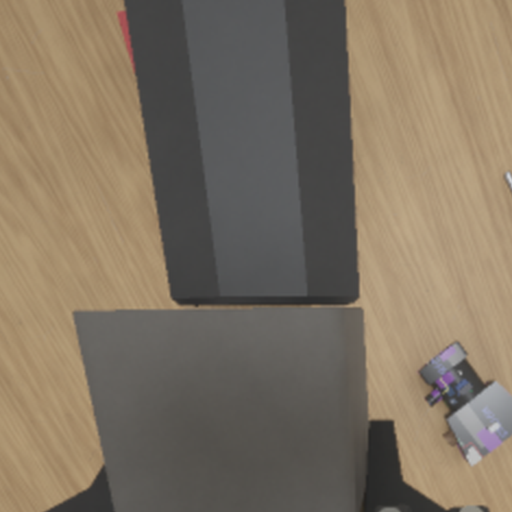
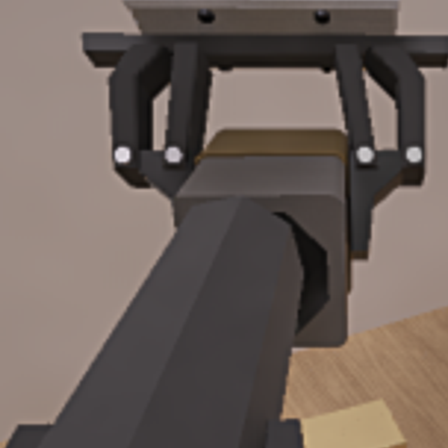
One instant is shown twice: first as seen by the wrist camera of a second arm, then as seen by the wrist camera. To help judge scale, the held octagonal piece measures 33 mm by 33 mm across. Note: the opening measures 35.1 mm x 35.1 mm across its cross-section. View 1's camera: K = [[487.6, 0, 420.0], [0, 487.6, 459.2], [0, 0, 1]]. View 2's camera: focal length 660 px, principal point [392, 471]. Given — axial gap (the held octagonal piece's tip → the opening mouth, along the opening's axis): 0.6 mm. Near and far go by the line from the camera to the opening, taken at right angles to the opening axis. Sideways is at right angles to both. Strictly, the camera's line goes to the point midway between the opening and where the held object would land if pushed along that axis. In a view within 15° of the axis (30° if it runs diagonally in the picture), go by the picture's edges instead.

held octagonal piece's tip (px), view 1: [272, 305]
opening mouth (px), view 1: [246, 308]
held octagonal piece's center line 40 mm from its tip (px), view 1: [247, 60]
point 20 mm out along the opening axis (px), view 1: [234, 200]
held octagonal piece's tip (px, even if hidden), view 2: [239, 260]
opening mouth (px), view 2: [265, 277]
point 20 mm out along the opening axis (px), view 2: [257, 306]
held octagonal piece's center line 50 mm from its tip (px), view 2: [207, 344]
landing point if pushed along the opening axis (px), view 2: [239, 259]
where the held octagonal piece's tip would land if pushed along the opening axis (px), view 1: [272, 308]
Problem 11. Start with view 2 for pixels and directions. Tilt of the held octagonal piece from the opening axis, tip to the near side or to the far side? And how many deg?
0°
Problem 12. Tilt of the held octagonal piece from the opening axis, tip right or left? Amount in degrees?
0°
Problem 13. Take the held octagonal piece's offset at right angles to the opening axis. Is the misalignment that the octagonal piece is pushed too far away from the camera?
No
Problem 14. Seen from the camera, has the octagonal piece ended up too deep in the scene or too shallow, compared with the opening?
Too shallow
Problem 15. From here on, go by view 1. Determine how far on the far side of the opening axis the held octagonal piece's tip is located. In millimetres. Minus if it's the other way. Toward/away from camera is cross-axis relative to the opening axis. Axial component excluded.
-6.8
